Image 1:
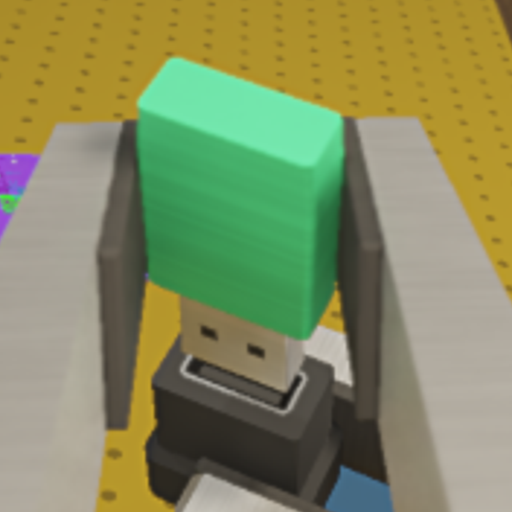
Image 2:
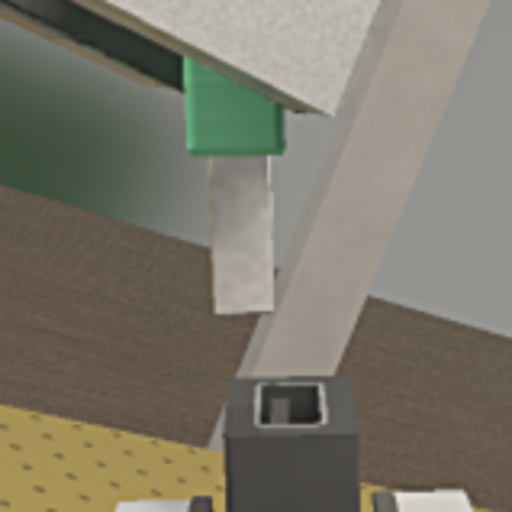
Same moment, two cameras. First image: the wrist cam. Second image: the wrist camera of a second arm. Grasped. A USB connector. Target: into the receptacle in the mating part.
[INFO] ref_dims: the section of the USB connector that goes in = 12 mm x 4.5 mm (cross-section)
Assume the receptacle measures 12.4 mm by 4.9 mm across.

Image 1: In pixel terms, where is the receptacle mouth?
(243, 374)
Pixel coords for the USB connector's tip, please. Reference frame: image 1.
(242, 356)
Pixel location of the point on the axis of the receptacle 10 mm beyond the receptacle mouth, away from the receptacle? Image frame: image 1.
(242, 322)
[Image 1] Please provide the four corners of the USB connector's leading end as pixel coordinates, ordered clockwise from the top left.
(201, 319), (304, 359), (286, 394), (181, 352)
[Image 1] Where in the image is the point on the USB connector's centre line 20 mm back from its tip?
(241, 237)
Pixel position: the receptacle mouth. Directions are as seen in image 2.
(290, 404)
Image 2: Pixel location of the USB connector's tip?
(245, 298)
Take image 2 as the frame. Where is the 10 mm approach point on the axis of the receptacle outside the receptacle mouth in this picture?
(286, 282)
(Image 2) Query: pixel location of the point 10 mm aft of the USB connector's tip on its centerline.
(240, 170)
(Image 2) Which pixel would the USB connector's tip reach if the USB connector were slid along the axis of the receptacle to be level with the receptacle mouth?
(249, 410)
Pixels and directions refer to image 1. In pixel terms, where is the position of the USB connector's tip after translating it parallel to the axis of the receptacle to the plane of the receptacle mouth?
(243, 403)
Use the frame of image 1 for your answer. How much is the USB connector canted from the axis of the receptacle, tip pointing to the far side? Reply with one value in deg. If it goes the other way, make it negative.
0.1
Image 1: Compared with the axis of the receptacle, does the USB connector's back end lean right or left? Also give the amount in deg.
0.1° right
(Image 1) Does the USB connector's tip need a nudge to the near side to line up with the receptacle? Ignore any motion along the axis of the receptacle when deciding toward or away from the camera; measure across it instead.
No
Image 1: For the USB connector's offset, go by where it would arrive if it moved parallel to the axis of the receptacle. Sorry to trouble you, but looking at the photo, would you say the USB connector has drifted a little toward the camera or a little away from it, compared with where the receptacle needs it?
toward
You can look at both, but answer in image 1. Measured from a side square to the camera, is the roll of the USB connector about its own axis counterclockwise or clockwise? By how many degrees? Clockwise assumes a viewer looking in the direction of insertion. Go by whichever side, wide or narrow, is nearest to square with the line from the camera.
26.8° clockwise
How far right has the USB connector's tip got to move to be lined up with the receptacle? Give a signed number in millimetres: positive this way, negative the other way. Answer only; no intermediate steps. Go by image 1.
0.1
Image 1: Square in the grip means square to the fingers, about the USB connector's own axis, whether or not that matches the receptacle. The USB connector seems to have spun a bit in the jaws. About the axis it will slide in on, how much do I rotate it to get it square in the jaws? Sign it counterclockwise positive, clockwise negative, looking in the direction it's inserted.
26.8°
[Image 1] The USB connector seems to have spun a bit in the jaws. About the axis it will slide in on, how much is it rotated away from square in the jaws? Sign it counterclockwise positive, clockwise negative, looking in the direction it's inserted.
-26.8°
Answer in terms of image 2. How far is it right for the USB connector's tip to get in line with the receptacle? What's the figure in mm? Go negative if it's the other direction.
3.3
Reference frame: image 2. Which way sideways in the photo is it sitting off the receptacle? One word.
left
